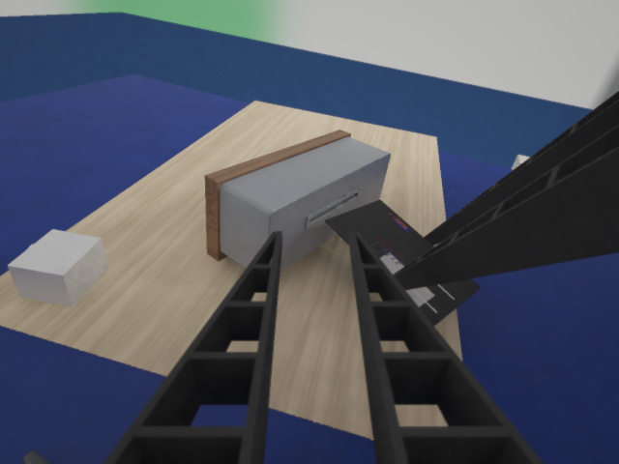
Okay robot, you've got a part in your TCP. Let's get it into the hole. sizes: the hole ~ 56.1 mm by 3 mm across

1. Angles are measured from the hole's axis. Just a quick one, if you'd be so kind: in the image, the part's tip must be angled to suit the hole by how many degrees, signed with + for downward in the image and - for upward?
+15°
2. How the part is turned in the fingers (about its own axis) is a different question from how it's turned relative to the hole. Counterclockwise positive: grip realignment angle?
-2°
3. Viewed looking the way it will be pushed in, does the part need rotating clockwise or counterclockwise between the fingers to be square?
clockwise
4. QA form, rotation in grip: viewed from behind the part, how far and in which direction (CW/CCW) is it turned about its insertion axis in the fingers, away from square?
2° CCW
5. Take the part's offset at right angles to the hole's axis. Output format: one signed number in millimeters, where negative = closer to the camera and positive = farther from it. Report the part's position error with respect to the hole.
-3
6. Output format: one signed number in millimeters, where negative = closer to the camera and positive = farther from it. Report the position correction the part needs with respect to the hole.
3
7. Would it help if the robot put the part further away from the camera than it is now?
Yes
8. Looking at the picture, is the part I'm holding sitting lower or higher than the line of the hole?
higher
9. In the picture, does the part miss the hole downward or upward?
It misses upward in the picture.
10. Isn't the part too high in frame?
Yes
